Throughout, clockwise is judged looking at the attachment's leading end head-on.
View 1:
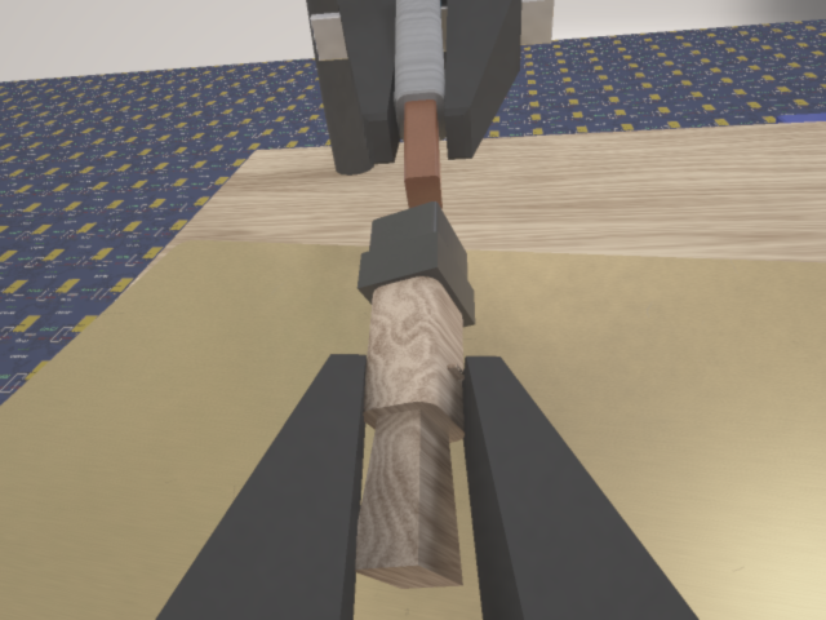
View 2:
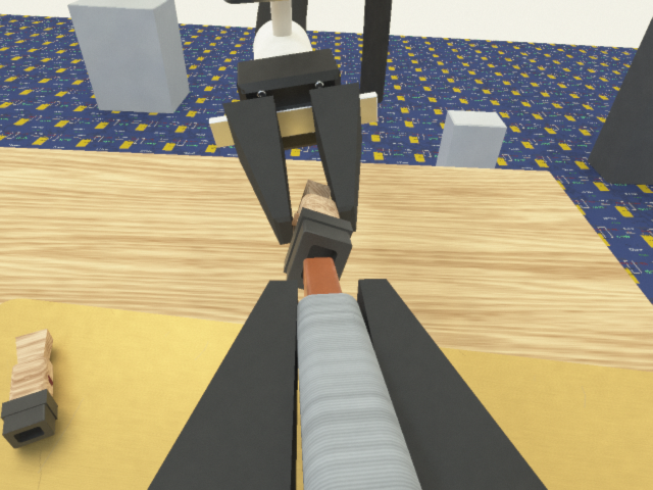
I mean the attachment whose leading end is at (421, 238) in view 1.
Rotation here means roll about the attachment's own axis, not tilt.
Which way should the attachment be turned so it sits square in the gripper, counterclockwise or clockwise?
counterclockwise
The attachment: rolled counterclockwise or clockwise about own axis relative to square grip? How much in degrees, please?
clockwise, 28°
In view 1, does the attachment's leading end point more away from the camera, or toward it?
away
